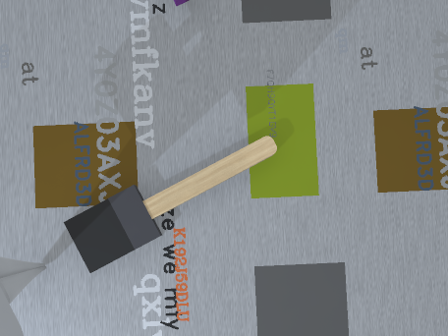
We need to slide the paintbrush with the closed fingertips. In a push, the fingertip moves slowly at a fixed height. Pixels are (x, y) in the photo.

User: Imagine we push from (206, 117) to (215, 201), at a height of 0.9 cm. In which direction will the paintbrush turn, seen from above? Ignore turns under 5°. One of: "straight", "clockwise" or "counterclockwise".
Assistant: clockwise
